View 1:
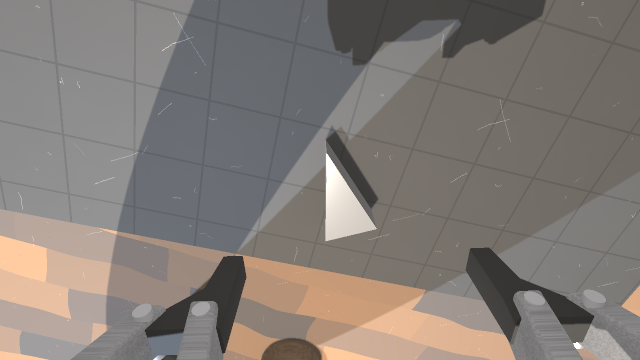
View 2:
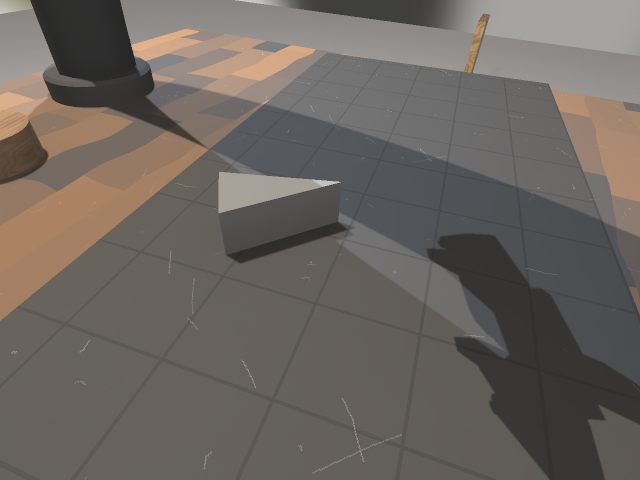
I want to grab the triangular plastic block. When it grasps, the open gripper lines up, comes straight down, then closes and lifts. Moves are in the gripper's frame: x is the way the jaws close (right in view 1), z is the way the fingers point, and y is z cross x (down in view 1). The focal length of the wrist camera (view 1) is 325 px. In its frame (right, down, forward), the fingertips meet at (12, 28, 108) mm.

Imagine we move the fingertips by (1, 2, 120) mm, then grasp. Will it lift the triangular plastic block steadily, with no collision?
Yes.
